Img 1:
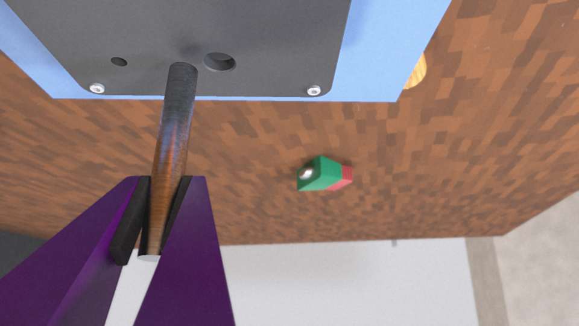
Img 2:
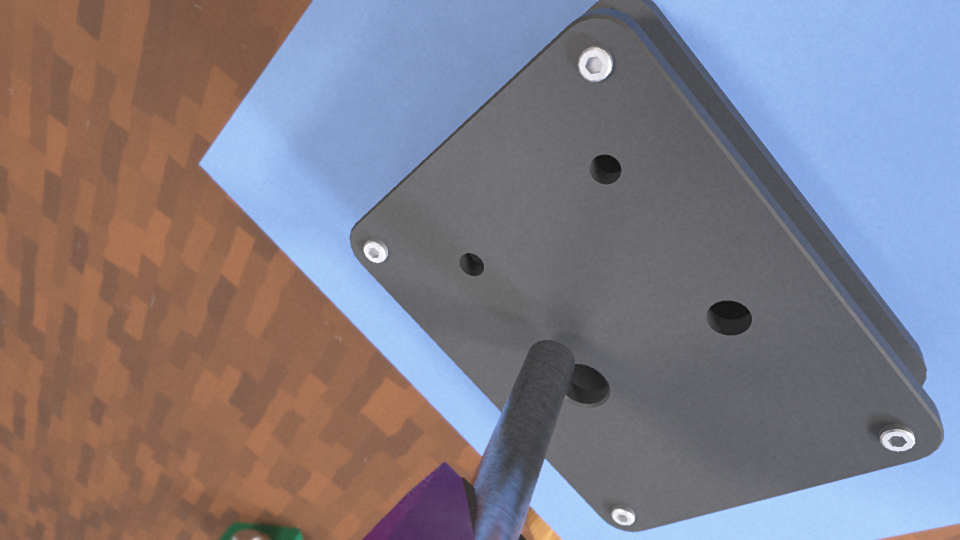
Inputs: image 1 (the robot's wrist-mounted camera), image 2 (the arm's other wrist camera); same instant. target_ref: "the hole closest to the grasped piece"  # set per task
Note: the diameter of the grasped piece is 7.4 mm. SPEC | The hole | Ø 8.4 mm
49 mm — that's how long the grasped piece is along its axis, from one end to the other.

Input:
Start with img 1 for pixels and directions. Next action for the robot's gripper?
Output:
Swing the grasped piece's rear end 4° away from the viewer, pivoting on its leading end. Move the grasped piece 8.9 mm to the right. Then push it straight in.
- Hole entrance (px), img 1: (219, 63)
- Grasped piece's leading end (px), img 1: (183, 71)
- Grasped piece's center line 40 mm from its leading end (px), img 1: (161, 219)
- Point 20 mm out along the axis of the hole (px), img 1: (214, 129)
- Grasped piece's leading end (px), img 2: (551, 360)
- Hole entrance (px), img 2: (581, 386)
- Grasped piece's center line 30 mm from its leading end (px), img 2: (492, 513)
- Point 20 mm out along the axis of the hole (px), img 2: (546, 479)
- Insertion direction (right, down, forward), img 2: [0.37, -0.51, 0.78]
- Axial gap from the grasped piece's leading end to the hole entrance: 4.4 mm
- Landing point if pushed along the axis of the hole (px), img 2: (558, 342)
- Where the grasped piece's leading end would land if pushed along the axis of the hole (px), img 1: (185, 57)
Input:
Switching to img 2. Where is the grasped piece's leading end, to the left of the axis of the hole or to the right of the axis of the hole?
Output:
Left
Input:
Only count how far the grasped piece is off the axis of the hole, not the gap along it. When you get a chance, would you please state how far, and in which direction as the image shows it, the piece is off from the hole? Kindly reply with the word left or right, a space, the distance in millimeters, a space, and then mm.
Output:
left 5.9 mm
